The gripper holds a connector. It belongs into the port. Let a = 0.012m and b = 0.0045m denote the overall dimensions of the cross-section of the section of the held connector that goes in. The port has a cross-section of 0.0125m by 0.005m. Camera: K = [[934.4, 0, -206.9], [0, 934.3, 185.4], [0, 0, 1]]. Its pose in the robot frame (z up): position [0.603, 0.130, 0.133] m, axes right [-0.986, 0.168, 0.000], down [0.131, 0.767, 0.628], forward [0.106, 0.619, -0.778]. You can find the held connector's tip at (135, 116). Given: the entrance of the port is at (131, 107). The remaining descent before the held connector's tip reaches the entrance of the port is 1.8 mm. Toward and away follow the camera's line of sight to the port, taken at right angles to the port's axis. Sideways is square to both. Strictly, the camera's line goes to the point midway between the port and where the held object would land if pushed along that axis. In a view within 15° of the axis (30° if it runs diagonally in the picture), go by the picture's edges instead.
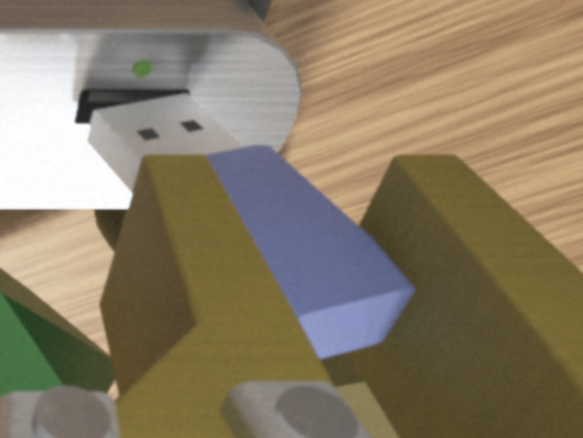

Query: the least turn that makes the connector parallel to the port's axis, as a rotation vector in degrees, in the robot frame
[4, 16, 0]

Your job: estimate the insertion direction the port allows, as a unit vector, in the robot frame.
[0.00, 0.00, -1.00]

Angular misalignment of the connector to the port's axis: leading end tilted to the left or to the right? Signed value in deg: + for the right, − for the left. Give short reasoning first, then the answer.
Leading end at (135, 116)
30 mm back along its center line: (320, 307)
If it were straight, that would be at (232, 311)
The difference has a component of 82.3 px to the right
At about 12.24 px/mm, that's 82.3 / 12.24 = 6.7 mm
Its tail end leans asin(6.7 / 30) = 13° that way, so its leading end points to the left
Answer: -13

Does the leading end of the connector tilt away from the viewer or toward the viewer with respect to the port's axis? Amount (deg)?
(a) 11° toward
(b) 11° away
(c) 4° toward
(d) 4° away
a

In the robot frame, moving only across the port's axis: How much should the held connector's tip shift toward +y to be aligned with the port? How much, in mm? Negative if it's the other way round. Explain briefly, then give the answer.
Move to the right ≈ 0.0 mm, along [-0.92, -0.39, 0.00]
Move away from the viewer ≈ 0.0 mm, along [-0.39, 0.92, 0.00]
y: 0.0 × -0.39 + 0.0 × 0.92 = 0.0 mm
Answer: 0.0
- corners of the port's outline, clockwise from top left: (80, 89), (191, 89), (179, 125), (72, 125)
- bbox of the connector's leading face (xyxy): [84, 91, 187, 141]
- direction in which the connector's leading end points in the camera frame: [-0.28, -0.62, 0.73]
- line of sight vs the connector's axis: 51°
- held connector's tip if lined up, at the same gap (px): (135, 116)
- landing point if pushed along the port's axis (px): (130, 107)
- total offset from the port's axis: 0.0 mm
